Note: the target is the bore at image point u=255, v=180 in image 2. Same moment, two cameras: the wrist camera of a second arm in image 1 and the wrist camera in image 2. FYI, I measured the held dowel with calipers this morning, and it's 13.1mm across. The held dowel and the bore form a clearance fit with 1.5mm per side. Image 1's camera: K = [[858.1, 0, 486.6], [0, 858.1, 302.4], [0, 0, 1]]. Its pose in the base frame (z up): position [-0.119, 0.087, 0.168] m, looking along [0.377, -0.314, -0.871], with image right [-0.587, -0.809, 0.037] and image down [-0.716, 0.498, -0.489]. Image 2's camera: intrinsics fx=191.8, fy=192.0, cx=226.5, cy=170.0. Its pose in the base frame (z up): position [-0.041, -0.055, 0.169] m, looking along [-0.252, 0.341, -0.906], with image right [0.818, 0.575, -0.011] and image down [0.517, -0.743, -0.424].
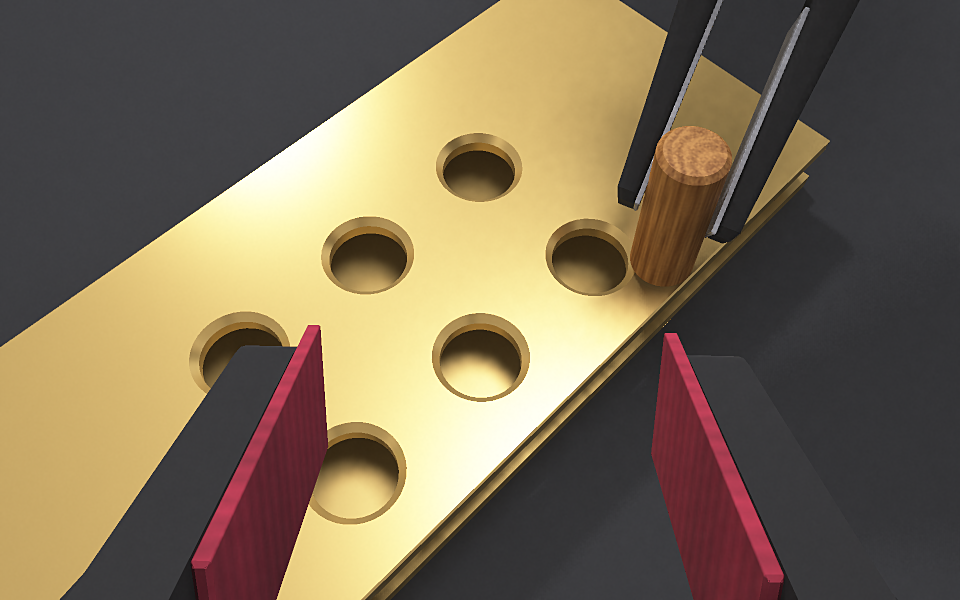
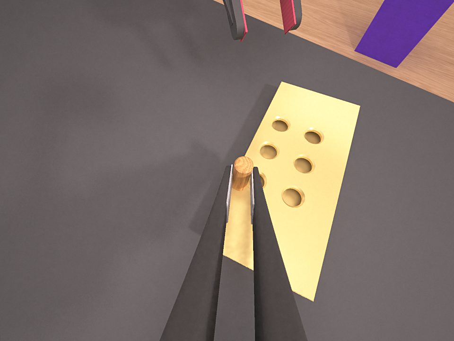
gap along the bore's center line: 0.4 mm
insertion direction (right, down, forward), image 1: [-0.04, 0.49, 0.87]

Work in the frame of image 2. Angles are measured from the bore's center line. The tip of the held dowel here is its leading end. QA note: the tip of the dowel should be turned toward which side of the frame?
Right

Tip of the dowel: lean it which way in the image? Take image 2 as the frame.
Right
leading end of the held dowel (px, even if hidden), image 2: [239, 183]
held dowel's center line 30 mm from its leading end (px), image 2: [243, 167]
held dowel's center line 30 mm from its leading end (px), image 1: [688, 172]
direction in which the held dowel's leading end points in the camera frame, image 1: [0.01, 0.49, 0.87]
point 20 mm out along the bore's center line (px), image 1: [606, 199]
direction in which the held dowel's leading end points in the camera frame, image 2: [-0.04, 0.44, 0.90]
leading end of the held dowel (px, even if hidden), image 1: [660, 262]
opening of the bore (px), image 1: [591, 256]

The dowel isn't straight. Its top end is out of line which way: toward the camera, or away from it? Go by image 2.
away

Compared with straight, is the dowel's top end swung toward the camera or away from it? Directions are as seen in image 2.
The top end is swung away from the camera.
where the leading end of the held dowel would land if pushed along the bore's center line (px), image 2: [239, 184]
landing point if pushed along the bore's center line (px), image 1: [660, 263]
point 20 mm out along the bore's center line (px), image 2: [259, 170]
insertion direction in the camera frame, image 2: [0.01, 0.42, 0.91]

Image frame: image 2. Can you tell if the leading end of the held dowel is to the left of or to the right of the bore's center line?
left

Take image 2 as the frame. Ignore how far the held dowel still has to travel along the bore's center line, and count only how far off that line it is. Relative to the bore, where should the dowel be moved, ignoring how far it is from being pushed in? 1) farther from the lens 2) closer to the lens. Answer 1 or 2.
1

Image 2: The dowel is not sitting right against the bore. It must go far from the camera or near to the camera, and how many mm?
Far from the camera, by 6.9 mm.
